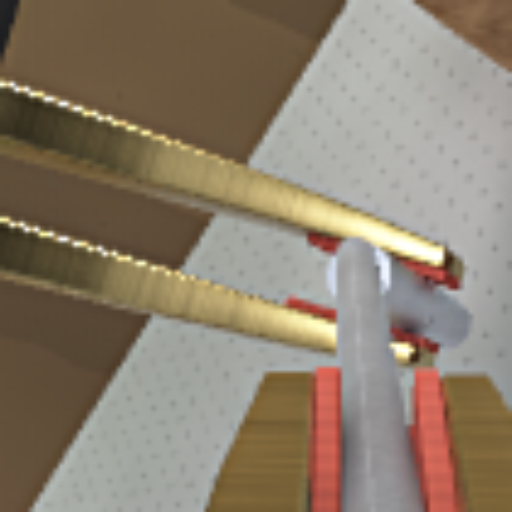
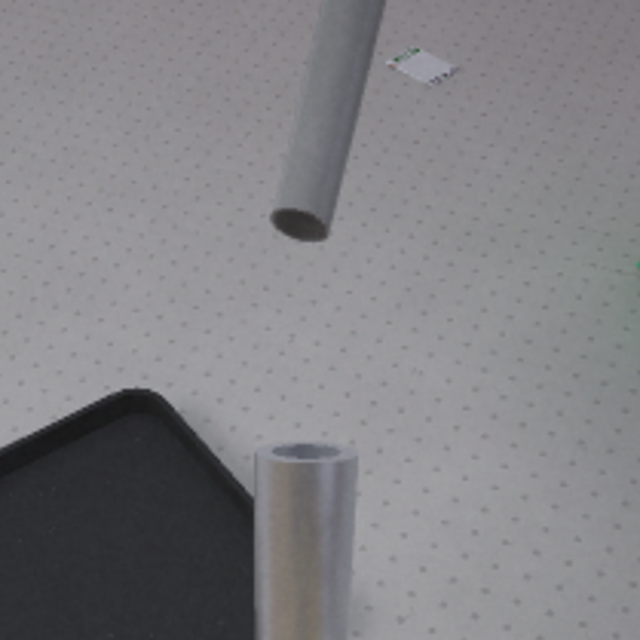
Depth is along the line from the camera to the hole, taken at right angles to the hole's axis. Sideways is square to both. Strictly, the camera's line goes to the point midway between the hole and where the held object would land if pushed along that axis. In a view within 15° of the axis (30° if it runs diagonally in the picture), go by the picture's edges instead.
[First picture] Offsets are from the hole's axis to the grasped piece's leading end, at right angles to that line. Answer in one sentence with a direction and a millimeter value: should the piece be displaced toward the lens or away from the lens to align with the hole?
It should be displaced 5.2 mm away from the lens.
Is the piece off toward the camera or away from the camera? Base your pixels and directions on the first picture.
toward the camera
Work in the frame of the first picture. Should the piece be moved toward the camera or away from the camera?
away from the camera
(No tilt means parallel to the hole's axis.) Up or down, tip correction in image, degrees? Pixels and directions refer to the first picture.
Down 8°
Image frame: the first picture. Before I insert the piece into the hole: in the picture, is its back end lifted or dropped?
Dropped
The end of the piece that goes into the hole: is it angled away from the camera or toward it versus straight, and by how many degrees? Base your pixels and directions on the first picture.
Away from the camera, 26°
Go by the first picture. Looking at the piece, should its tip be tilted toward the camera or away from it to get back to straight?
toward
